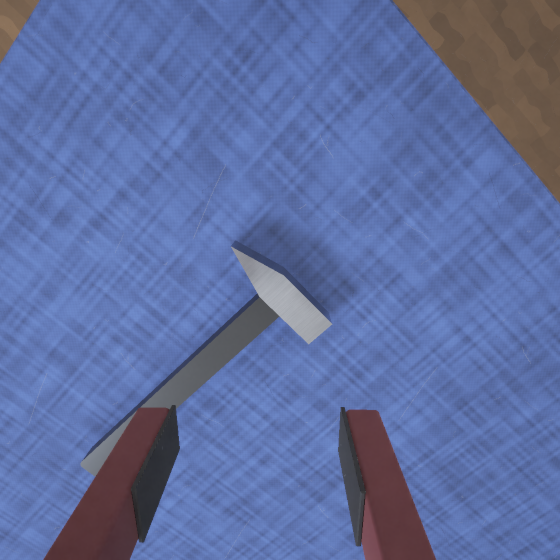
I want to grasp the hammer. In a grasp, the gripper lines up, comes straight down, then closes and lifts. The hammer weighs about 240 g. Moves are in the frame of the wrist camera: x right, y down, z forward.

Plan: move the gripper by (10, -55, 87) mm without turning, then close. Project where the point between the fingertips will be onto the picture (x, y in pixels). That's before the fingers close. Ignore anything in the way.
(282, 286)

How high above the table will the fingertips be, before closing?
12 mm

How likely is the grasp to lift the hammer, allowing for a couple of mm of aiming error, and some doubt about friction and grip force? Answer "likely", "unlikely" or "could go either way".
likely
